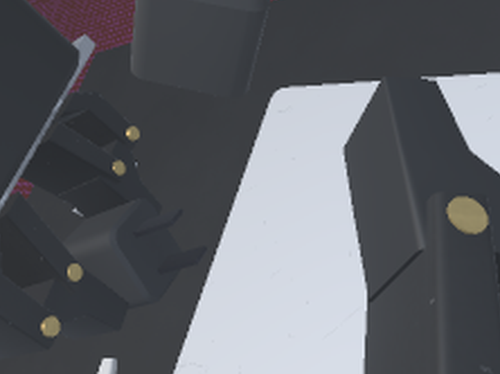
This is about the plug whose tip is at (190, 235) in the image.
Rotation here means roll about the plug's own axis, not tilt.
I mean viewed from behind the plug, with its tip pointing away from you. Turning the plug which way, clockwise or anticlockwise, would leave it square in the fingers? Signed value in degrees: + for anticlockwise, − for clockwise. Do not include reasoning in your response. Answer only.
-20

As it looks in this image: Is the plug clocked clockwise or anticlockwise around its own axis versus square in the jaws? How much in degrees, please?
20° clockwise

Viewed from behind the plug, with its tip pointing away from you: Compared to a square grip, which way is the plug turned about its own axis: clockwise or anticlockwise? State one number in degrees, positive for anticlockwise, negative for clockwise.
20
